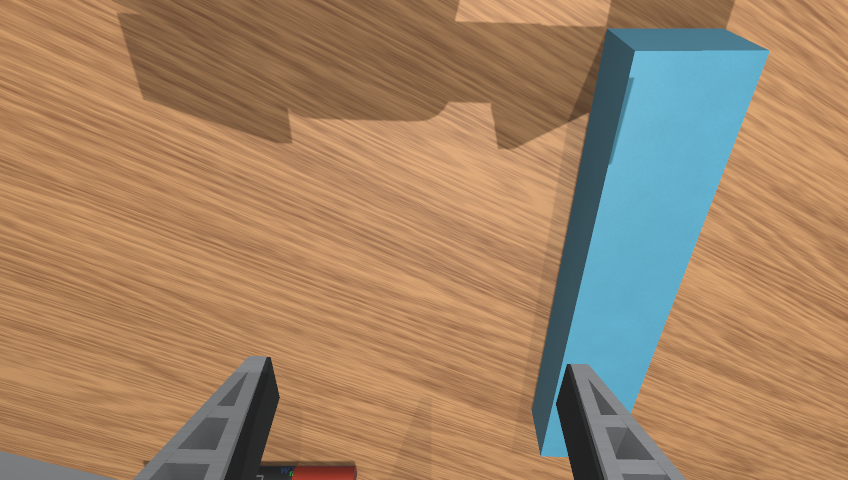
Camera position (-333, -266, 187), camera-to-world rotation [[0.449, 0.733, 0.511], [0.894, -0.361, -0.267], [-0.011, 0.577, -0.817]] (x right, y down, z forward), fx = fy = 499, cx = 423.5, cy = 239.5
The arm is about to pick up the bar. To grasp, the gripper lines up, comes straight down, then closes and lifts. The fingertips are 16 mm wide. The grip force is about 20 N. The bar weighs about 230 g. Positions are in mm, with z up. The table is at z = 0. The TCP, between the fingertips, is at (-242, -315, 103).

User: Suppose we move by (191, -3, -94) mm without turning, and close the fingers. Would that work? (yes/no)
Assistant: no

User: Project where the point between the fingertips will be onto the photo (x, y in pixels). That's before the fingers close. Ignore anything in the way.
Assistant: (560, 441)

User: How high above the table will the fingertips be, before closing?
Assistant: 9 mm

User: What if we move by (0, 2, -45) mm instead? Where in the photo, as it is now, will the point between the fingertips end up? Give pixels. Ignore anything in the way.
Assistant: (427, 268)

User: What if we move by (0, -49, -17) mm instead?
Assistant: (278, 380)

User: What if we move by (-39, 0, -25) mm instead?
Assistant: (350, 211)

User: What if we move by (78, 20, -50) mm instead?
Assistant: (552, 380)

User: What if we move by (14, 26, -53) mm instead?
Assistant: (507, 259)

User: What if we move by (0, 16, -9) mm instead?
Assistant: (474, 335)

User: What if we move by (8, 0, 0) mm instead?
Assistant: (431, 398)
